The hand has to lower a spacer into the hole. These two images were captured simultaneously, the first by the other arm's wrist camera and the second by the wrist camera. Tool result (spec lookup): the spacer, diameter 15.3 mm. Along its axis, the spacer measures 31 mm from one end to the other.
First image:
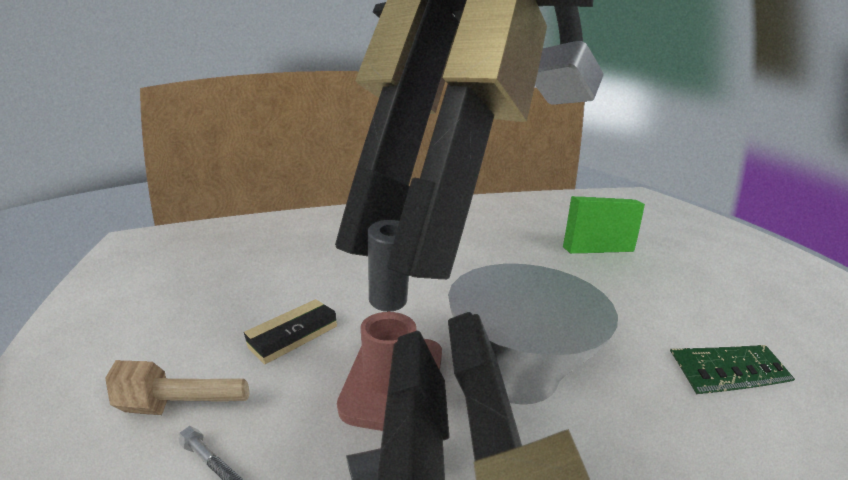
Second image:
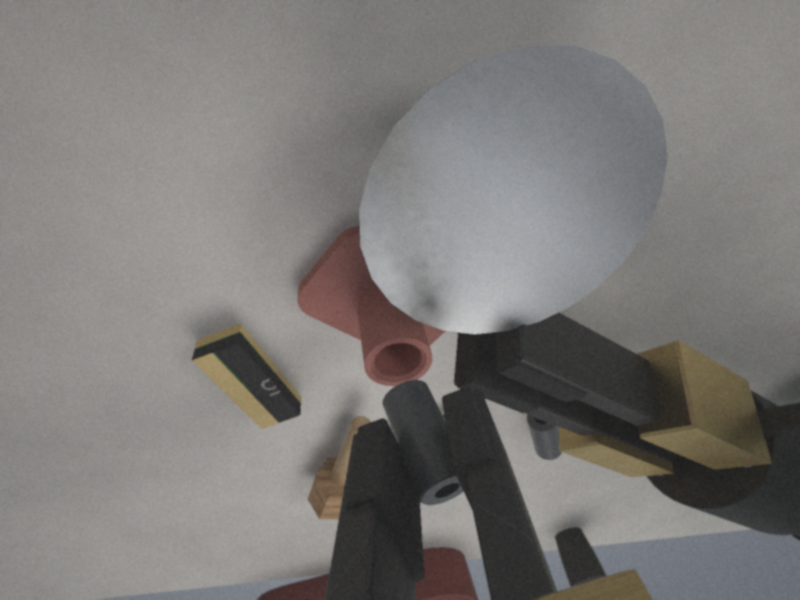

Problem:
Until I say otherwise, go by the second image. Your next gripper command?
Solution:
Swing the spacer's rear end 10° to the left and 6° toward the viewer, pivoting on its leading end. Then slide it straight in.
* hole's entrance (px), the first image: (388, 326)
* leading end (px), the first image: (388, 298)
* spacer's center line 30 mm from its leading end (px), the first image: (390, 232)
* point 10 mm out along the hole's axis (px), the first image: (388, 306)
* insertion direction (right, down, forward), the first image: [-0.04, 0.93, 0.36]
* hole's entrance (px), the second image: (398, 363)
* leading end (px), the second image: (405, 396)
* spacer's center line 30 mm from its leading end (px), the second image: (445, 486)
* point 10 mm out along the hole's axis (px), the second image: (403, 386)
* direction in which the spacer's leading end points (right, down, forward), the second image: [-0.34, -0.65, 0.68]
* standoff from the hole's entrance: 13.7 mm
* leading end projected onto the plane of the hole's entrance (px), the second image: (398, 363)
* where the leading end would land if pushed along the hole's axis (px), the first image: (388, 326)
